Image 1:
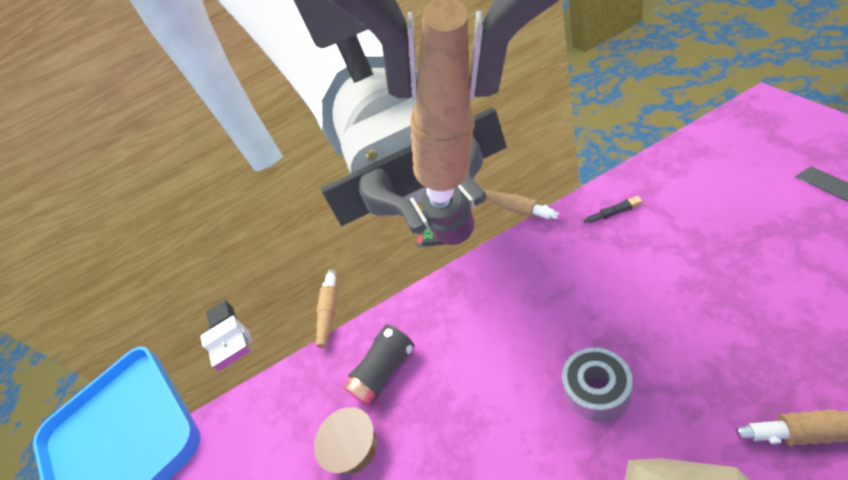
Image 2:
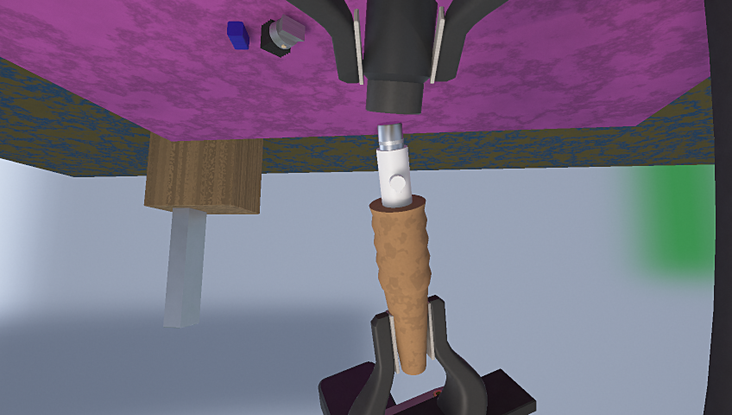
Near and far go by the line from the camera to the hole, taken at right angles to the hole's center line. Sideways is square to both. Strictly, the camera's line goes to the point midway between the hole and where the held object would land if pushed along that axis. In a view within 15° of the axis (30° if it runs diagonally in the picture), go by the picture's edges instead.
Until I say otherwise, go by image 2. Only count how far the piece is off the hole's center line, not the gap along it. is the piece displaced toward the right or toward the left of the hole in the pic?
toward the left
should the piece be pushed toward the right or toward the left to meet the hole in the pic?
toward the right
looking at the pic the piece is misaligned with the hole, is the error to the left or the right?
to the left
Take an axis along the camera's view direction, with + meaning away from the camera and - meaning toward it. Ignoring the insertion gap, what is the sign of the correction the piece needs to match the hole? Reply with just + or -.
-
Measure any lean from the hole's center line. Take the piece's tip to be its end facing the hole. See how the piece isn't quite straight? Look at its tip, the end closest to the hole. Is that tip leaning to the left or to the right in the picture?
Left
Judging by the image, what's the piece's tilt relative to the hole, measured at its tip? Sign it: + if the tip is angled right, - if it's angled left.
-10.4°
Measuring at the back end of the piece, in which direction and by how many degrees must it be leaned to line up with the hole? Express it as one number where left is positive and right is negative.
+10.4°
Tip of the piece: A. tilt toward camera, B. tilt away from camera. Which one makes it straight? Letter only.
B
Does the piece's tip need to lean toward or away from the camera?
It needs to lean away from the camera.
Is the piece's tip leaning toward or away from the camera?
It's leaning toward the camera.
